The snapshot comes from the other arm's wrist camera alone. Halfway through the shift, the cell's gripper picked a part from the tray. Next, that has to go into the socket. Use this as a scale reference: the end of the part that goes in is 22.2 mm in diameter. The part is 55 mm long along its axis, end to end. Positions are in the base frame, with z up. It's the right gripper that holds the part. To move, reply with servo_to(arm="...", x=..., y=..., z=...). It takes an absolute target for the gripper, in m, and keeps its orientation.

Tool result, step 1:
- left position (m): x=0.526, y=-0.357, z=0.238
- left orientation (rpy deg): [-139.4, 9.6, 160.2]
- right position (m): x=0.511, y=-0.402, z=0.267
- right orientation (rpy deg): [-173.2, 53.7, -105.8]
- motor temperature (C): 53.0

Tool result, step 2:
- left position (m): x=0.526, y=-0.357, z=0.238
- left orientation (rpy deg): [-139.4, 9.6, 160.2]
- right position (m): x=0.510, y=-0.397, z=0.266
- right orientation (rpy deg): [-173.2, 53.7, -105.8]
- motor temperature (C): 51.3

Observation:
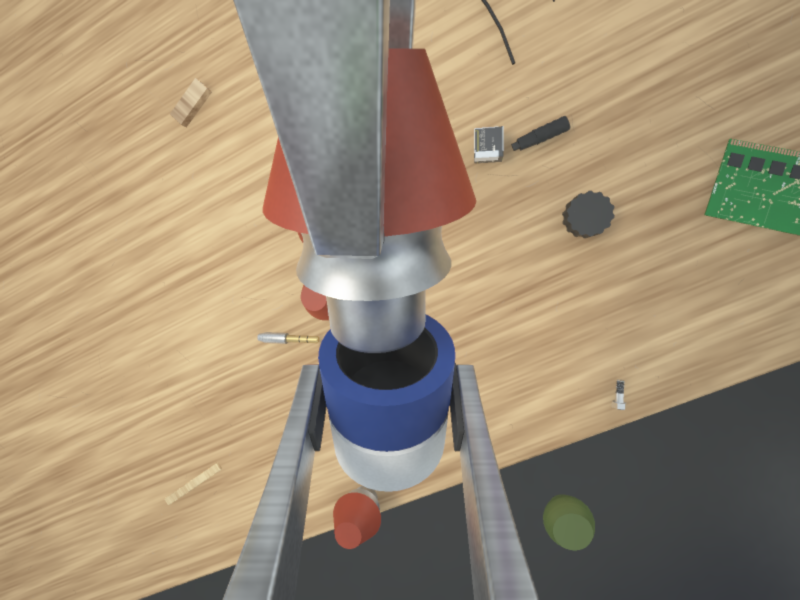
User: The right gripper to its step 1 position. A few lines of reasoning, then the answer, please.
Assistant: Now at x=0.510, y=-0.397, z=0.266
Move by x=0.001, y=-0.005, z=0.001
x: 0.510 + 0.001 = 0.511
y: -0.397 - 0.005 = -0.402
z: 0.266 + 0.001 = 0.267
So: servo_to(arm="right", x=0.511, y=-0.402, z=0.267)
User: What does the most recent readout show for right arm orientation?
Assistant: [-173.2, 53.7, -105.8]
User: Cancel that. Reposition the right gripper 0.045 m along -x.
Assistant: servo_to(arm="right", x=0.465, y=-0.397, z=0.266)
